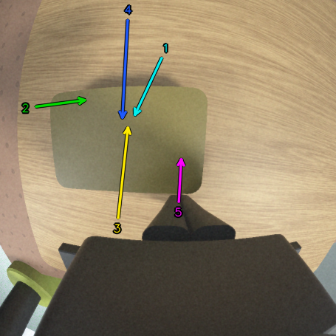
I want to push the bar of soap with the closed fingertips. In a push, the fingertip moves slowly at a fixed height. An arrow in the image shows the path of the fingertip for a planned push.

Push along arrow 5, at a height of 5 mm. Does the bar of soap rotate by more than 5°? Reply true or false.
true
